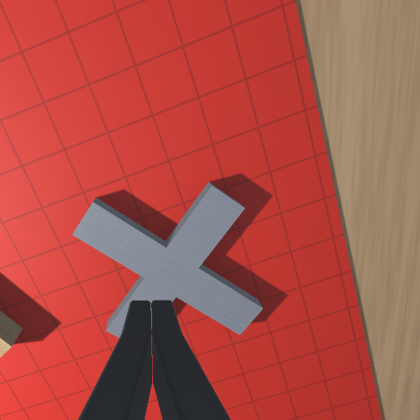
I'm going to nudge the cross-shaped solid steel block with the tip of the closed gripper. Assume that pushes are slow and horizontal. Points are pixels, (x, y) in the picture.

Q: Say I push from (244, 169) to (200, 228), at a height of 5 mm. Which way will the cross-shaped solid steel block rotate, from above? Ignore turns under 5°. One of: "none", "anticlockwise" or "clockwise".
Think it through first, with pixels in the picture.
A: In the picture, it goes mostly down.
The center of mass is at (170, 269).
The push's line passes through the center of mass.
Pushing down, through the center of mass, slides it with almost no turn.
Answer: none
